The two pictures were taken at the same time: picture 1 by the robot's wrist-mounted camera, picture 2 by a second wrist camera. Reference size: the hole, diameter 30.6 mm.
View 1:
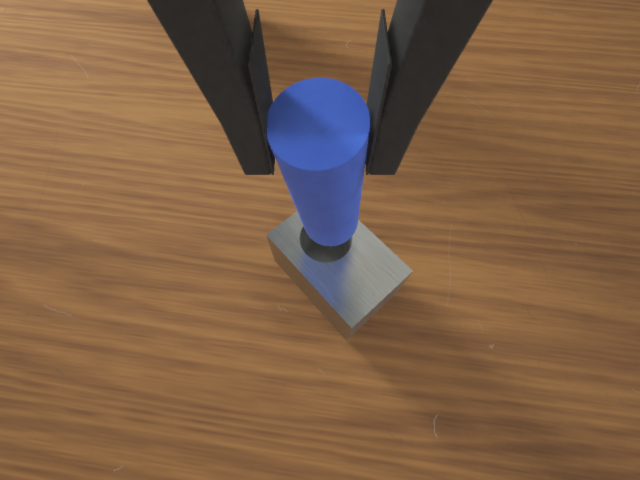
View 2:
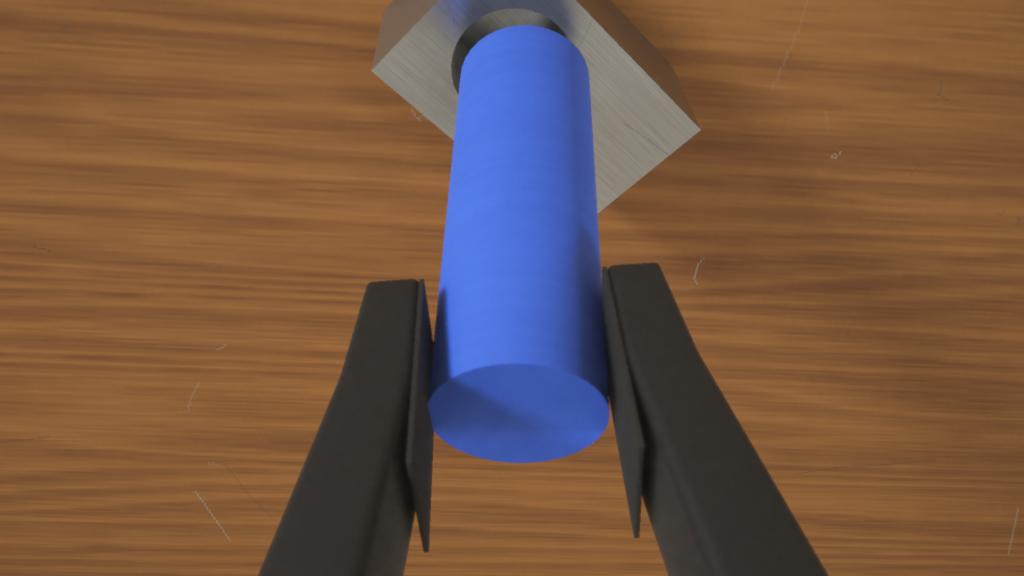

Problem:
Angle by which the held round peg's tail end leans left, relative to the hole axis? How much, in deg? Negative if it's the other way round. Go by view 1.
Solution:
+4
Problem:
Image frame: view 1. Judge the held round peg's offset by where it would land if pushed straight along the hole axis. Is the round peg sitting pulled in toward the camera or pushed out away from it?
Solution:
Pushed out away from the camera, 3.7 mm.
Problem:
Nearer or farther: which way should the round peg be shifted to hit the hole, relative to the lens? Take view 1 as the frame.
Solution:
Nearer
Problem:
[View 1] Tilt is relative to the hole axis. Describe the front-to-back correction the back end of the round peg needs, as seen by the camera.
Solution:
Leaning away from the camera
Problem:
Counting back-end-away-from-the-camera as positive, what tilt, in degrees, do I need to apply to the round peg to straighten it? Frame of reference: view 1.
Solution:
11 degrees
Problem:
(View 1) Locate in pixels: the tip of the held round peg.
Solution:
(330,219)
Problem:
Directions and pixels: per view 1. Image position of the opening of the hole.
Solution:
(325,237)
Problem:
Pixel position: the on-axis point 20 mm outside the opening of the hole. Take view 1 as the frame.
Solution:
(326,221)
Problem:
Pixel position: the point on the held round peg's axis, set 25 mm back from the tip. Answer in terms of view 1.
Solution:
(328,203)
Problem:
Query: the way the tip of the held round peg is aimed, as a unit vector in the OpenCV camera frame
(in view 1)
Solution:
[0.07, 0.25, 0.97]
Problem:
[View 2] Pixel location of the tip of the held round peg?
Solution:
(524,82)
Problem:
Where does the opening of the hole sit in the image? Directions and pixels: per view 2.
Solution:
(513,69)
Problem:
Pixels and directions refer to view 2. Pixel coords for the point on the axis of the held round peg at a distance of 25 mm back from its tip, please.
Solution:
(523,153)
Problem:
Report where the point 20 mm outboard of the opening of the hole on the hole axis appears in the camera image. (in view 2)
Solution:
(516,105)
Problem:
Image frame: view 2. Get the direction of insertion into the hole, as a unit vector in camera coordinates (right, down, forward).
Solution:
[-0.04, -0.61, 0.79]
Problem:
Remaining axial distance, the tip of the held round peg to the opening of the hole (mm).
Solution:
15.4 mm
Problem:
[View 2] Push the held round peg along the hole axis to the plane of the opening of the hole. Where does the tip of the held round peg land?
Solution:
(521,55)
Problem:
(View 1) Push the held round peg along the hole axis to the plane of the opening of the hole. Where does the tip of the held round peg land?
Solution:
(329,232)
